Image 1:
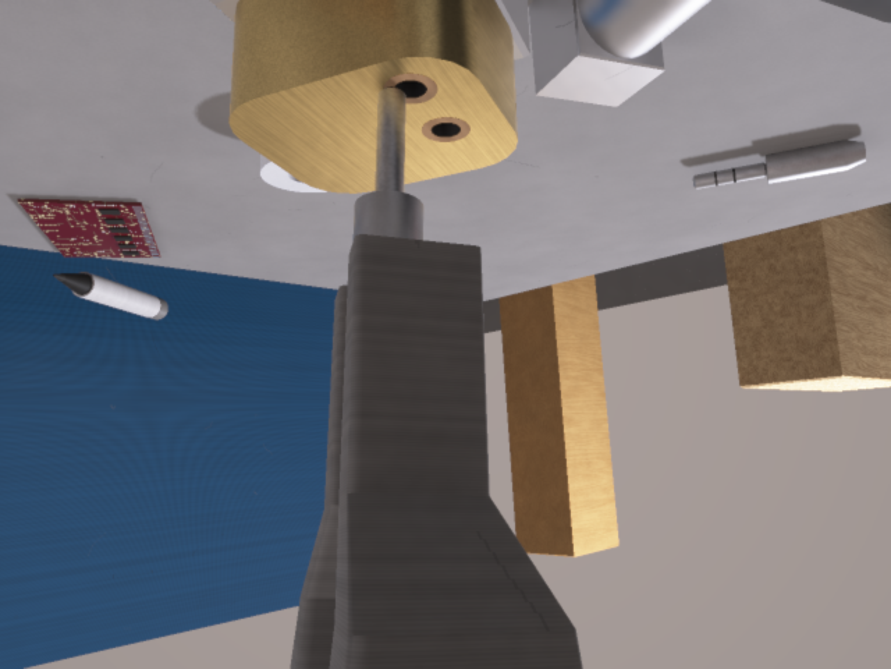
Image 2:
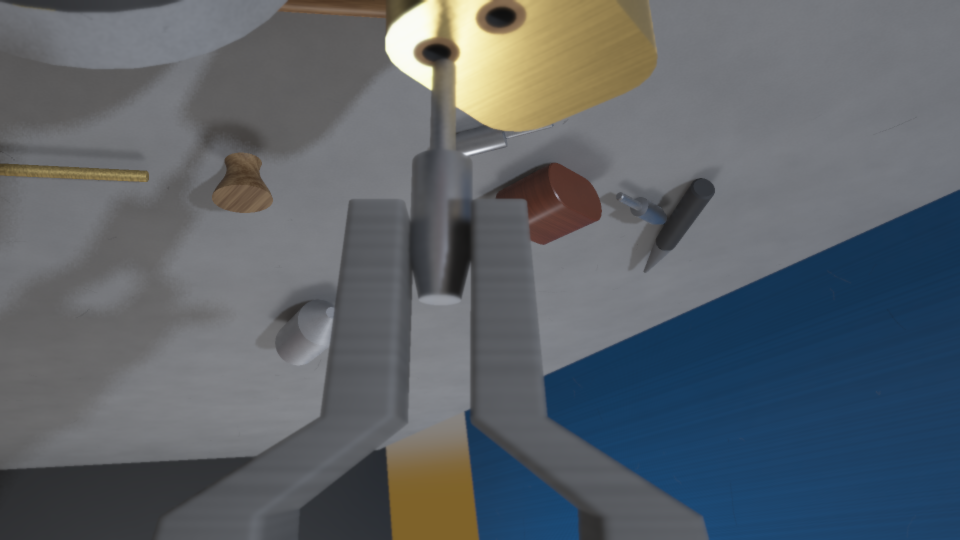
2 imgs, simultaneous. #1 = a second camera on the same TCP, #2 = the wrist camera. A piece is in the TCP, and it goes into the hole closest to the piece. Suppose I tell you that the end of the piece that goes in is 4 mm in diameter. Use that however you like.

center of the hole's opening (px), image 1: (410, 89)
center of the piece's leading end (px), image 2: (444, 63)
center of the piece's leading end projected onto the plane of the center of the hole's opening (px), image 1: (392, 91)
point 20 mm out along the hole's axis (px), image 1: (412, 220)
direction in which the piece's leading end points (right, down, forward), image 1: [0.00, -0.96, 0.29]
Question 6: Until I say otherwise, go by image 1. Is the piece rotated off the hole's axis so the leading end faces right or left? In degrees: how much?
right, 1°
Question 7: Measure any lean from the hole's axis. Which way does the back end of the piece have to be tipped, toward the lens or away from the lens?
Away from the lens
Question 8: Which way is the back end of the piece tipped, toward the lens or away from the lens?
Toward the lens
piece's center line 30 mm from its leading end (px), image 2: (441, 235)
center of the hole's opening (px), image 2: (436, 52)
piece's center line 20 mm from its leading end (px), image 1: (388, 220)
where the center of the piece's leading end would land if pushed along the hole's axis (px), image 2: (444, 62)
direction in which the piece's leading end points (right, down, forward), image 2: [0.00, -0.96, 0.29]
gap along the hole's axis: 0 mm
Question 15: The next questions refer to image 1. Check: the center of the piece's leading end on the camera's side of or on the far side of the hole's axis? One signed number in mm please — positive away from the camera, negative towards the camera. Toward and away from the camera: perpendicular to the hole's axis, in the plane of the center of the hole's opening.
1
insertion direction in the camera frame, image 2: [-0.05, -0.95, 0.32]
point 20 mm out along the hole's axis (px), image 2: (440, 164)
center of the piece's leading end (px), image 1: (392, 92)
